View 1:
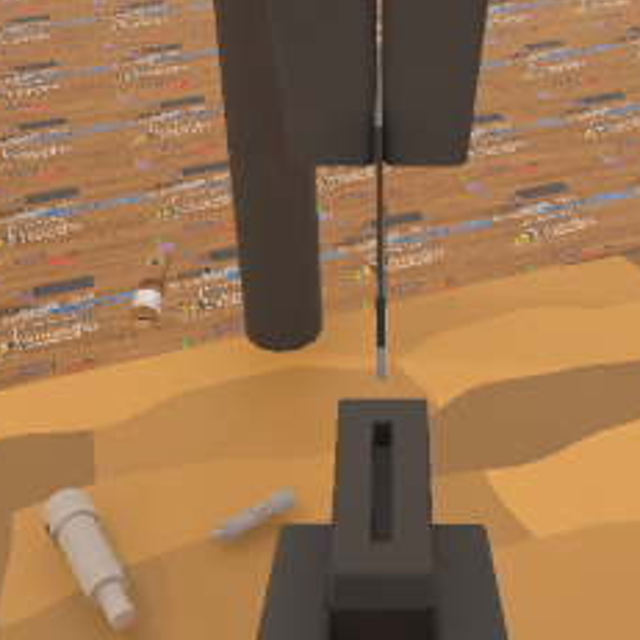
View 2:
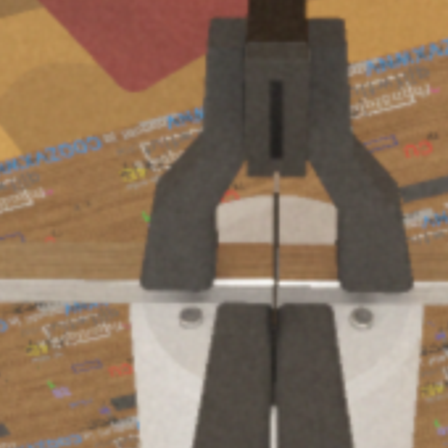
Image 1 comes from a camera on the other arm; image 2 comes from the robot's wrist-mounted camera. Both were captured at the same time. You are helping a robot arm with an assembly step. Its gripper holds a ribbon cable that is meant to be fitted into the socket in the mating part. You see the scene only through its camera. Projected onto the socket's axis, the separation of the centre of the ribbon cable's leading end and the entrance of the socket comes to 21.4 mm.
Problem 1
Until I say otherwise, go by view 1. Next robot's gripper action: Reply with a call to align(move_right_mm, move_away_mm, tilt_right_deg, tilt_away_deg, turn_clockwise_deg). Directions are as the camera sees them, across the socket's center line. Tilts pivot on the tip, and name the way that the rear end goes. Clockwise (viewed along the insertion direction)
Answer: align(-0.1, 0.0, 0, 0, 0)
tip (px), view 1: (382, 326)
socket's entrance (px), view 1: (382, 477)
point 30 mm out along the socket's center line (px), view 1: (381, 257)
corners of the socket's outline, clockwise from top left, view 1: (373, 421), (391, 421), (392, 539), (371, 539)
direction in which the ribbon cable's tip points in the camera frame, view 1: [0.00, 0.86, 0.51]
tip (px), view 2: (276, 212)
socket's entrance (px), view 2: (276, 122)
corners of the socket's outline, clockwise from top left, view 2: (270, 82), (283, 82), (282, 160), (270, 160)
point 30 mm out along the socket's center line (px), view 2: (275, 256)
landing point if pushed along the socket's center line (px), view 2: (277, 121)
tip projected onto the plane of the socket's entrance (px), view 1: (382, 476)
